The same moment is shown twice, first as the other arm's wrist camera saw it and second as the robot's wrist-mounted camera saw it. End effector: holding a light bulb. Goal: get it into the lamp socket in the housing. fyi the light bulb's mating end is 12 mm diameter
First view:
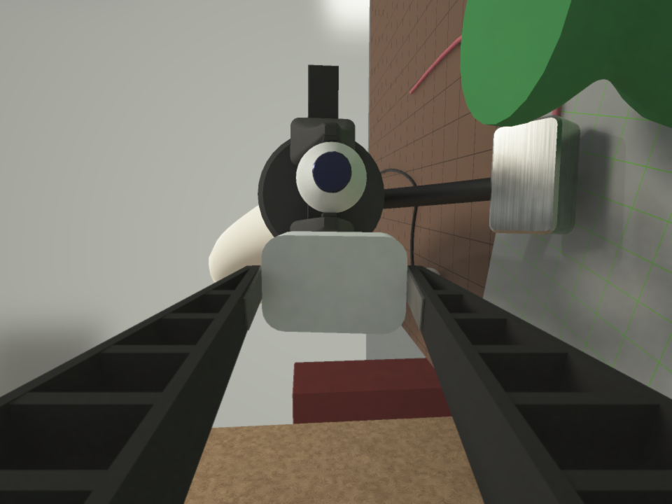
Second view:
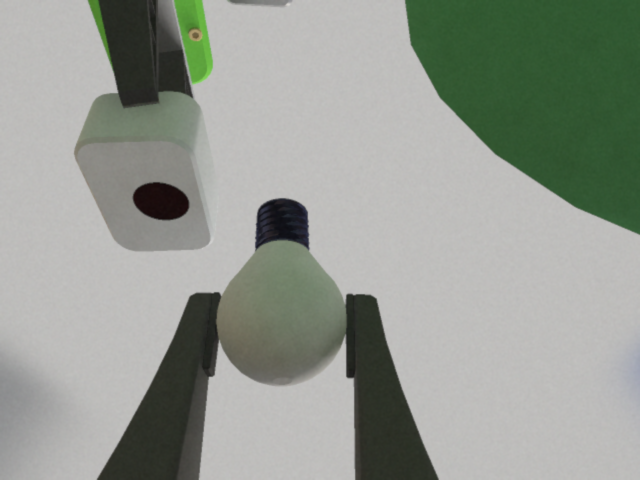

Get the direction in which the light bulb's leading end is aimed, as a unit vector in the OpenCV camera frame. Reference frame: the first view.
[0.01, 0.11, -0.99]
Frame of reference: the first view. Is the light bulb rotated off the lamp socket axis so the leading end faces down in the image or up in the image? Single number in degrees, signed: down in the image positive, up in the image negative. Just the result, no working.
-0.1
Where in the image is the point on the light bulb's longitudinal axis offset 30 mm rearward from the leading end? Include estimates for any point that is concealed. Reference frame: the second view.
[282, 333]
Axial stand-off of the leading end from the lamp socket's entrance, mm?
3.2 mm
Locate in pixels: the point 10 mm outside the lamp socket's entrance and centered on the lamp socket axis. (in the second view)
[154, 235]
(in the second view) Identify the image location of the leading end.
[282, 213]
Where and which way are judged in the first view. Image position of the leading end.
[332, 171]
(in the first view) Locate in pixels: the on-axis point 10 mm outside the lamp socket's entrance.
[338, 260]
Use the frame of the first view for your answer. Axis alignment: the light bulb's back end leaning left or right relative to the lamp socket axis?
Left
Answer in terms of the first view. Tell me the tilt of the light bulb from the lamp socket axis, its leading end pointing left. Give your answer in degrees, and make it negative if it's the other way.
-3.7
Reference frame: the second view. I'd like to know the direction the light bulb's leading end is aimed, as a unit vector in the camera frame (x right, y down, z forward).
[-0.05, -0.81, 0.59]
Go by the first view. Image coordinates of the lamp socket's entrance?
[336, 265]
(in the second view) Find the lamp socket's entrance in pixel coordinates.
[161, 202]
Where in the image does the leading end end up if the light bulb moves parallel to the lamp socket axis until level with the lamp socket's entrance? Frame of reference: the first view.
[331, 170]
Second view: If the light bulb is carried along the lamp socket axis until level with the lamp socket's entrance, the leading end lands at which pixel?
[282, 203]
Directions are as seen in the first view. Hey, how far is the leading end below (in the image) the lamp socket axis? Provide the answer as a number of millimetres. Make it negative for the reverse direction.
-27.4
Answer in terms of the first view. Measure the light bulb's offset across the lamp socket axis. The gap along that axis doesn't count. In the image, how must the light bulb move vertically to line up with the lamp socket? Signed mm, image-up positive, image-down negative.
-27.4 mm
